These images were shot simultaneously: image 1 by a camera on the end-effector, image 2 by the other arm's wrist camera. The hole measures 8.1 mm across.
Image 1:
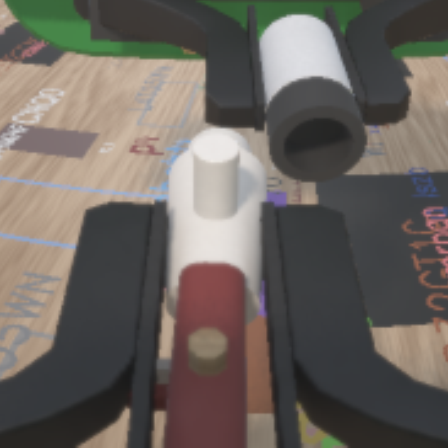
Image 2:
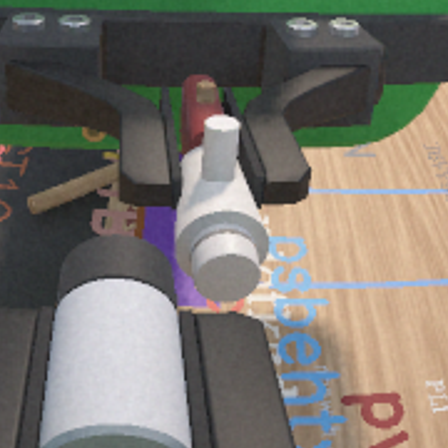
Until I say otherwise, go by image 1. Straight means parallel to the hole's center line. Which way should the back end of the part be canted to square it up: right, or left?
It should be canted right.
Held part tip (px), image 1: (219, 151)
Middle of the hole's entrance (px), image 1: (318, 146)
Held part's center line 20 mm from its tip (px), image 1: (213, 282)
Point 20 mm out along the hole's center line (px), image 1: (346, 274)
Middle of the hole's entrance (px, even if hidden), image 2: (116, 278)
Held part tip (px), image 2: (227, 279)
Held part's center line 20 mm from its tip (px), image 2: (210, 182)
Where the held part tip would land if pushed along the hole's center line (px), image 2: (228, 280)
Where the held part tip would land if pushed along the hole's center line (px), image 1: (219, 149)
